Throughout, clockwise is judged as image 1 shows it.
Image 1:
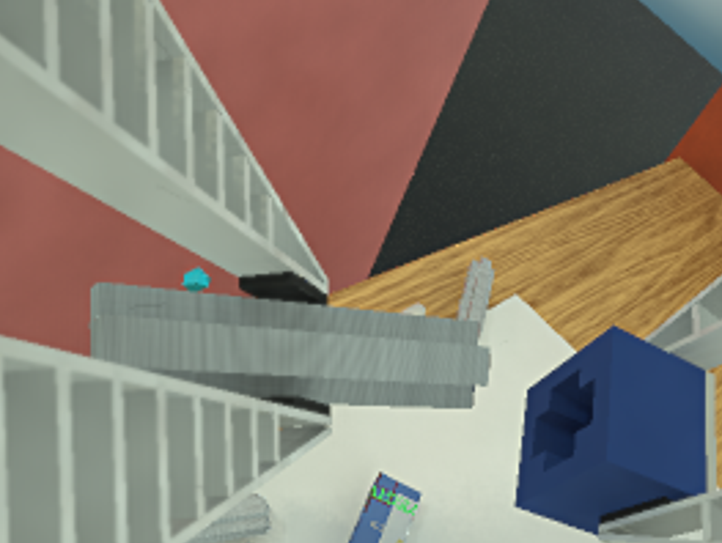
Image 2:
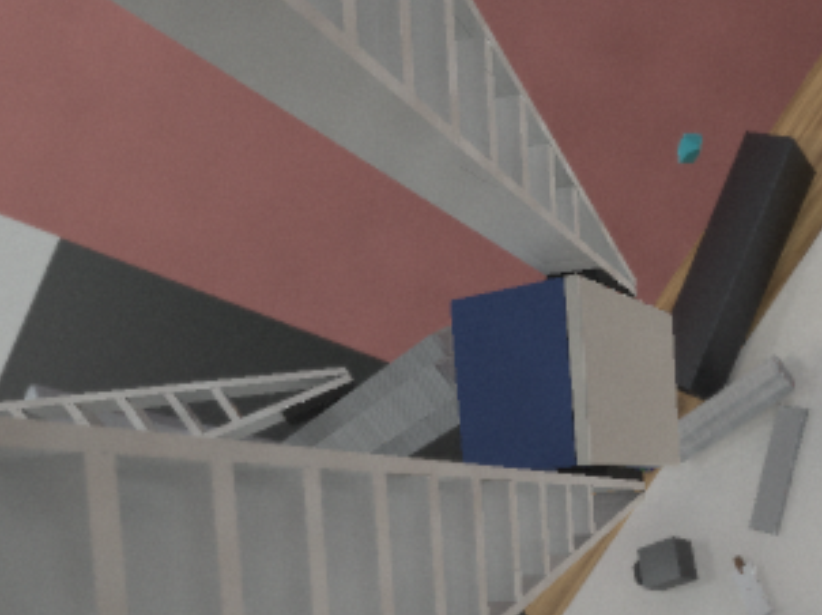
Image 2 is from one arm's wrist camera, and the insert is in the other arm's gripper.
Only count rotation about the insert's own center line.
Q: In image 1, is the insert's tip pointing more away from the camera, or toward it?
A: Away

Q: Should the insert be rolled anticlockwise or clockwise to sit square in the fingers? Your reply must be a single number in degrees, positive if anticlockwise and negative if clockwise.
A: 10.7
